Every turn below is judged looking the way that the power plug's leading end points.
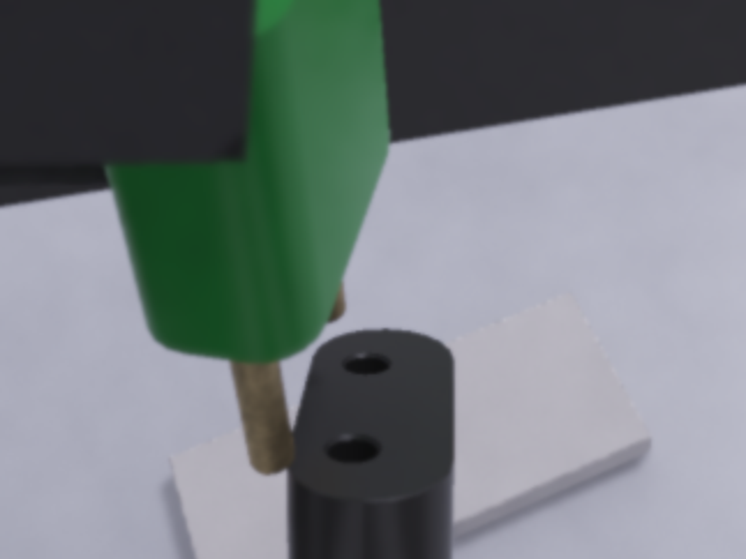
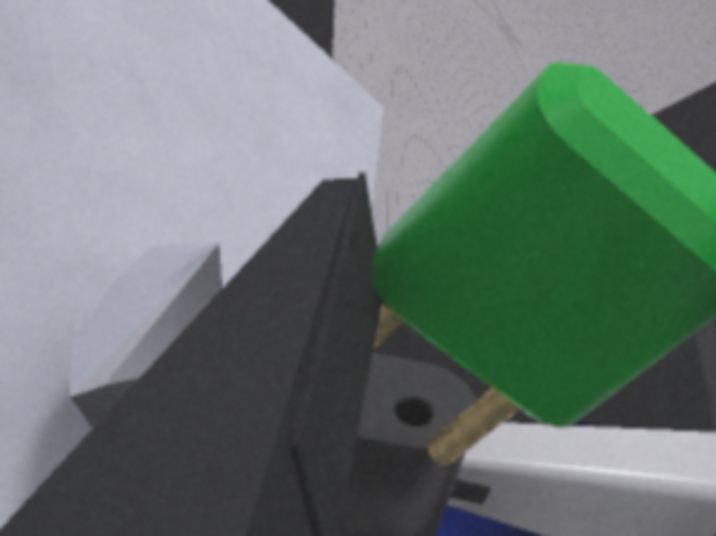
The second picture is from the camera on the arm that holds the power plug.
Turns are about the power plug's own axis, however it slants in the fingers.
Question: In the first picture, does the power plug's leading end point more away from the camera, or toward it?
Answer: away
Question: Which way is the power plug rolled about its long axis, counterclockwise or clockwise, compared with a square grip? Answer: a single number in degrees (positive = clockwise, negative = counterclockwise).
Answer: 13
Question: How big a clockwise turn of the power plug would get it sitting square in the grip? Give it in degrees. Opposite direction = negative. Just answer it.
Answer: -13
